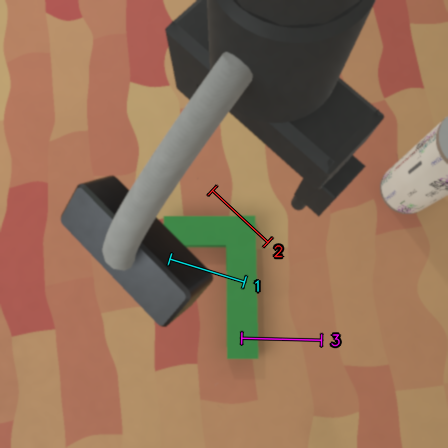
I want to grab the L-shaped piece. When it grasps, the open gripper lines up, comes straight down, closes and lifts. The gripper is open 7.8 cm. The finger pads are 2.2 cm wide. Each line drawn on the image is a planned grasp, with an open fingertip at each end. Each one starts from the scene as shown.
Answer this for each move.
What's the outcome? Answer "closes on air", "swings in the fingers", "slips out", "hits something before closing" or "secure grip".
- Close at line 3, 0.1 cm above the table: hits something before closing
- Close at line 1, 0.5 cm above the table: hits something before closing
